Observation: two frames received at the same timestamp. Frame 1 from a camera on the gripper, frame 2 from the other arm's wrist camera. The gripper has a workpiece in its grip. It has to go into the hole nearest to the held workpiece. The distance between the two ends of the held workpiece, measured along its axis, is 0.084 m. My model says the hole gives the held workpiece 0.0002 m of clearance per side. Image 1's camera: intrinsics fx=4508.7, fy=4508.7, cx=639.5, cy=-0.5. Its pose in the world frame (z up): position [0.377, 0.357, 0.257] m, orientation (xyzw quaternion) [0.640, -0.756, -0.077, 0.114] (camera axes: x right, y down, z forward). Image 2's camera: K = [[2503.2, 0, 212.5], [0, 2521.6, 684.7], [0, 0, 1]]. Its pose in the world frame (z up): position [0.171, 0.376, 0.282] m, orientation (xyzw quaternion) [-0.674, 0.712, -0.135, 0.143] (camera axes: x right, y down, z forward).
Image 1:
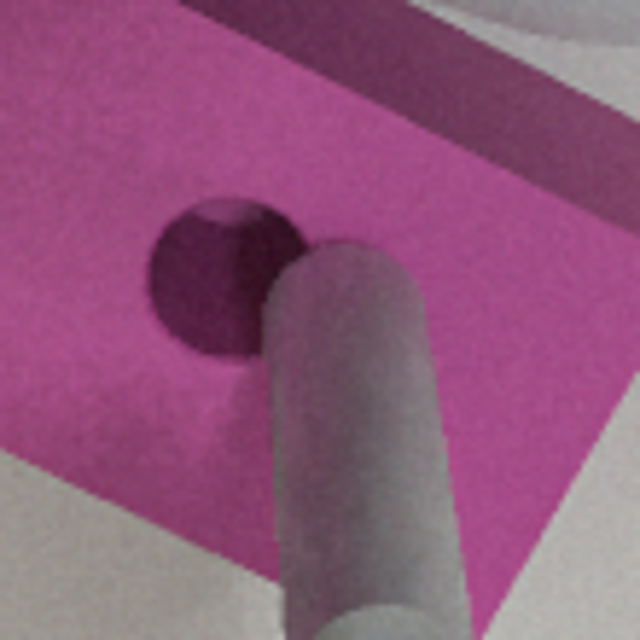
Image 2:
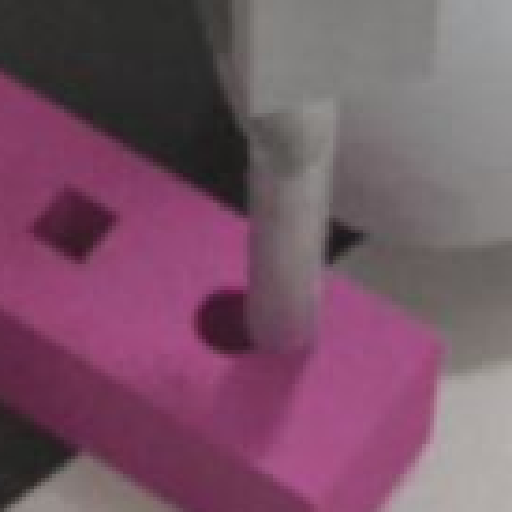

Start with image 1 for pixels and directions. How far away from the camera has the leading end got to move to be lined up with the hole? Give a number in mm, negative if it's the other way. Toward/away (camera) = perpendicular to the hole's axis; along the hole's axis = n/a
-0.9
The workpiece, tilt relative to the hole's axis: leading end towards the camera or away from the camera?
Towards
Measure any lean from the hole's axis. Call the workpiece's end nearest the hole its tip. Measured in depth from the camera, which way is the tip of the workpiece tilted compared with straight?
Toward the camera
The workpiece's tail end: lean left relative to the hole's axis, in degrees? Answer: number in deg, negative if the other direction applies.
-2
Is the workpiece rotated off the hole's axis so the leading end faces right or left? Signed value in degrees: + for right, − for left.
-2
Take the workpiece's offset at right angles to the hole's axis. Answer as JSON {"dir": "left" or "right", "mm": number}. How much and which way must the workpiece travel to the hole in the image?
{"dir": "left", "mm": 5.4}
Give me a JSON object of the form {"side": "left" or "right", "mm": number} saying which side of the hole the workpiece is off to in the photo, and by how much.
{"side": "right", "mm": 5.4}
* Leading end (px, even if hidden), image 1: (344, 312)
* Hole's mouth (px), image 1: (231, 281)
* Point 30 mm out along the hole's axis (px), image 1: (221, 514)
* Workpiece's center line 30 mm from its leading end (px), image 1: (375, 607)
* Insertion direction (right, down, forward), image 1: [-0.07, -0.26, 0.96]
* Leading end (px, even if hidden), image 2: (281, 323)
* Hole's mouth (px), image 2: (232, 320)
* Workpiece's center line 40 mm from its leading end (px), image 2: (293, 125)
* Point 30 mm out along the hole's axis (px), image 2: (227, 155)
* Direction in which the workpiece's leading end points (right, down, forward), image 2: [0.00, 0.30, 0.95]
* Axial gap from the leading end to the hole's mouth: 1.9 mm
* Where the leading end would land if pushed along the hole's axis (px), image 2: (281, 333)
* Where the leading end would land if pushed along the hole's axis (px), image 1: (343, 299)
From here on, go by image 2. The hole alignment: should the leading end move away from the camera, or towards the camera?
Away
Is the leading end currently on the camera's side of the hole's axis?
Yes
